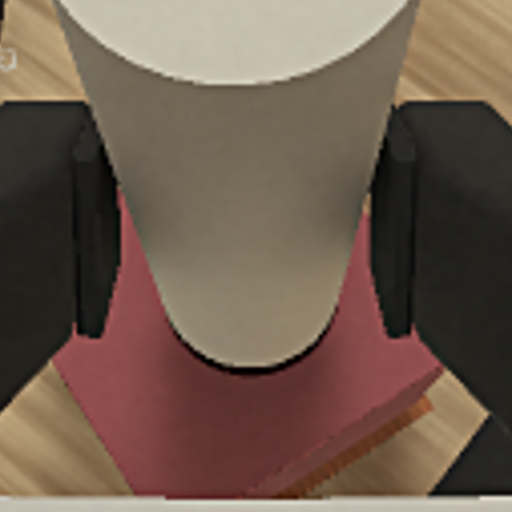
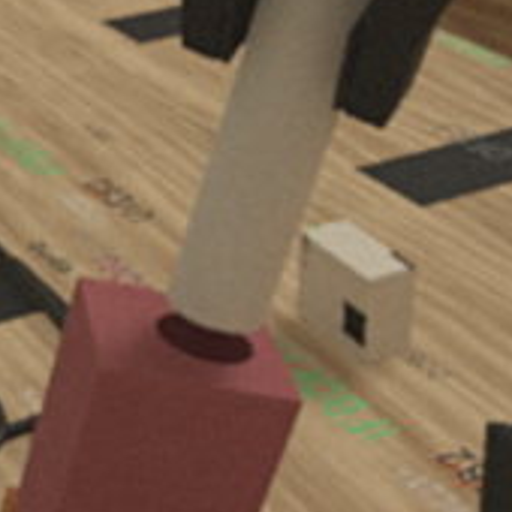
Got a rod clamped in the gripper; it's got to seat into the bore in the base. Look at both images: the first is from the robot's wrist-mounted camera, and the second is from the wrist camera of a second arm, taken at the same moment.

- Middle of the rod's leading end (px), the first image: (250, 277)
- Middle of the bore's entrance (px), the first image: (250, 288)
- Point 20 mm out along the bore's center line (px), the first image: (249, 258)
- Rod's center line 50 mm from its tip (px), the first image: (246, 180)
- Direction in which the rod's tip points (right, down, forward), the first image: [0.01, 0.23, 0.97]
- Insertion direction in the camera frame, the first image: [0.01, 0.24, 0.97]
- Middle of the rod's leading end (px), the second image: (215, 307)
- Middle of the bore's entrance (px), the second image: (204, 337)
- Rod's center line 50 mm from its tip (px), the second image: (289, 90)
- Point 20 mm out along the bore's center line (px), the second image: (232, 257)
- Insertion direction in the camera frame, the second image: [-0.25, 0.81, 0.54]
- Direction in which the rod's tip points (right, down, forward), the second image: [-0.25, 0.81, 0.54]
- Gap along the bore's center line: 7.8 mm
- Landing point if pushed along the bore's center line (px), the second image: (204, 337)
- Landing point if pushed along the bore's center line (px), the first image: (250, 289)
